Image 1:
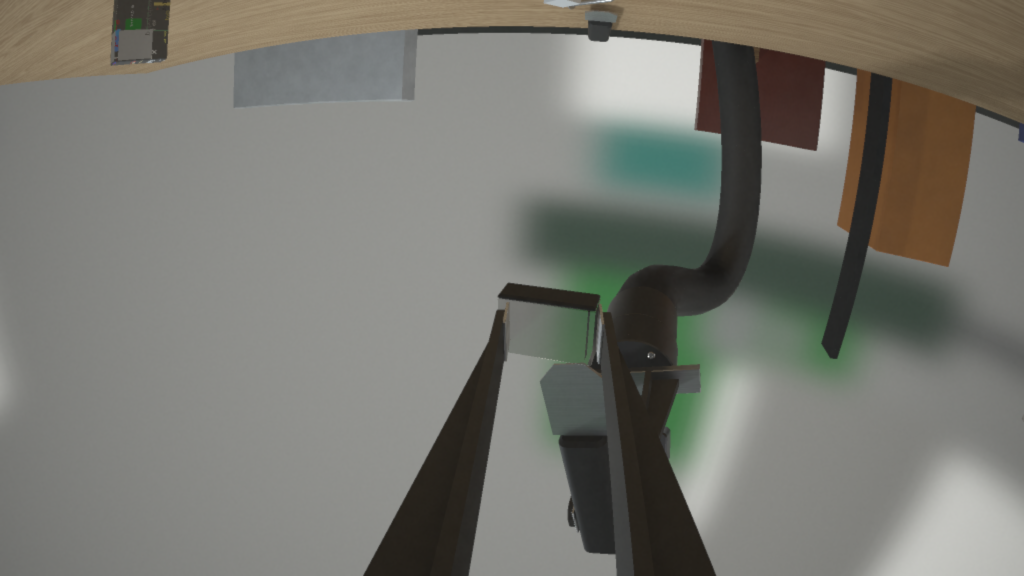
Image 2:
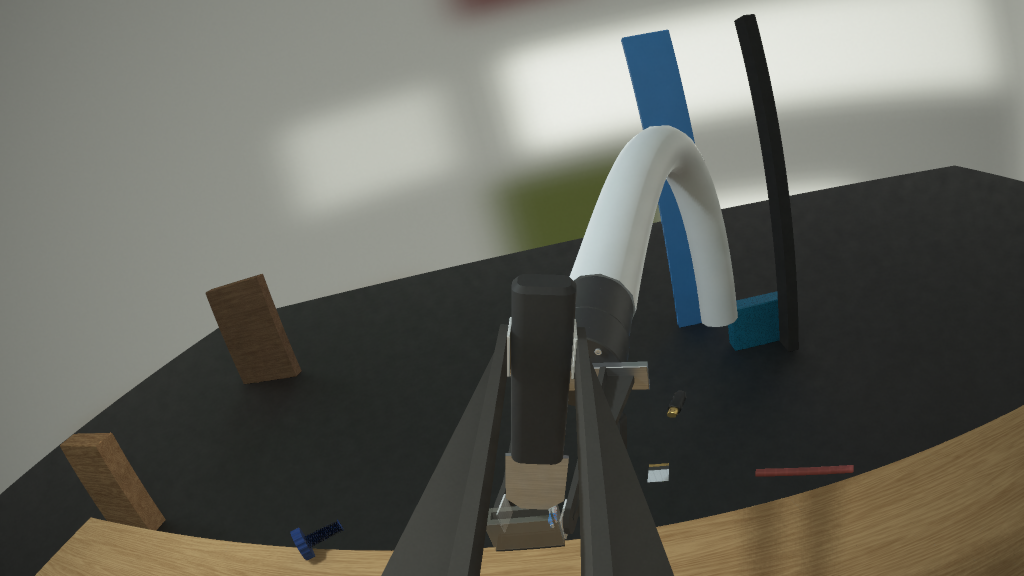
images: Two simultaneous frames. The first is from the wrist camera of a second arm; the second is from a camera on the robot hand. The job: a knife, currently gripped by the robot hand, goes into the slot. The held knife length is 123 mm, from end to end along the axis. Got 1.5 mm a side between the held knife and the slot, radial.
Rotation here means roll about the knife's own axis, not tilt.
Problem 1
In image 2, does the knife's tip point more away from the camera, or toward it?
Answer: Away
